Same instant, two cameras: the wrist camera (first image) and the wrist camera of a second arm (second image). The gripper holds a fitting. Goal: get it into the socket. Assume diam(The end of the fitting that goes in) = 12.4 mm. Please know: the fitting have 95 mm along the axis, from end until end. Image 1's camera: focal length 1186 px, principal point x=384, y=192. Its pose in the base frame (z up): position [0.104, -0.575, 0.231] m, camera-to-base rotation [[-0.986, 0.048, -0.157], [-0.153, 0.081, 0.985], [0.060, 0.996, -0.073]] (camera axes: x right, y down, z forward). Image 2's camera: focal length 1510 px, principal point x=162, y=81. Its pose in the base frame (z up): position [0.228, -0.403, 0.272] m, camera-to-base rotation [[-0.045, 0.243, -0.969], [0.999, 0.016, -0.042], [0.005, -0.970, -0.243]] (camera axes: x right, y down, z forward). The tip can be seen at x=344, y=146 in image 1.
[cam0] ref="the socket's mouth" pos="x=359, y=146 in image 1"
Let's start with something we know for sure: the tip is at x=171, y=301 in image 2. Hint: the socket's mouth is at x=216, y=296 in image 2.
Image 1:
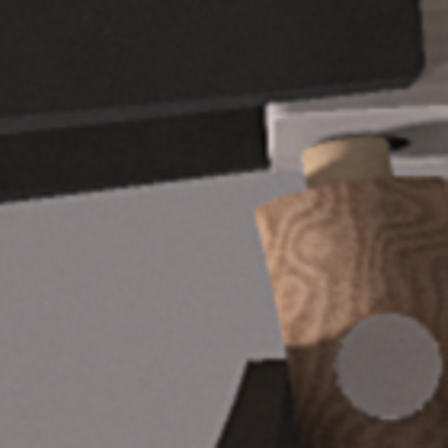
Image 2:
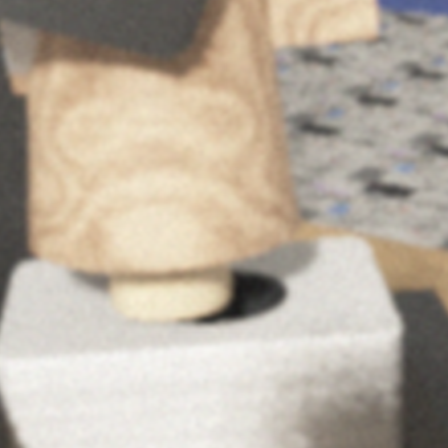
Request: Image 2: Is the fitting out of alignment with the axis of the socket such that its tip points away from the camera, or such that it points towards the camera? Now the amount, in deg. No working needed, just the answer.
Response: 4.7 deg towards

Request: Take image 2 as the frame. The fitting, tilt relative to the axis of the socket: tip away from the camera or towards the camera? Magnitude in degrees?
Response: 4.7 deg towards

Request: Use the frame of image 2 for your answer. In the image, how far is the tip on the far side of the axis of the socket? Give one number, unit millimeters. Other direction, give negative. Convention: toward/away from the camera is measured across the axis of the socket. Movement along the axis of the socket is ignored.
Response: -2.6

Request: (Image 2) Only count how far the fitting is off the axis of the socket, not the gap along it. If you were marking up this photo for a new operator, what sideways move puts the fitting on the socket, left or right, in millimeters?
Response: Right, 4.7 mm

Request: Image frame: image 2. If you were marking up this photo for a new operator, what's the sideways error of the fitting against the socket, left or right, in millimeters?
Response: Left, 4.7 mm
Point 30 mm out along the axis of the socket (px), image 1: x=374, y=353
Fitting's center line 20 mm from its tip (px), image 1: x=366, y=286
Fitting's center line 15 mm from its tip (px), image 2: x=159, y=159
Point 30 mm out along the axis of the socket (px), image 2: x=196, y=15
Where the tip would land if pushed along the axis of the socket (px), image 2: x=172, y=308
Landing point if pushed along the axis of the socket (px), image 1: x=344, y=141

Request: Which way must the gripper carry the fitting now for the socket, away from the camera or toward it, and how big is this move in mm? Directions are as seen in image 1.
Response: Away from the camera, 4.9 mm.

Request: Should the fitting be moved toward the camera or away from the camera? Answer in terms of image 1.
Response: away from the camera
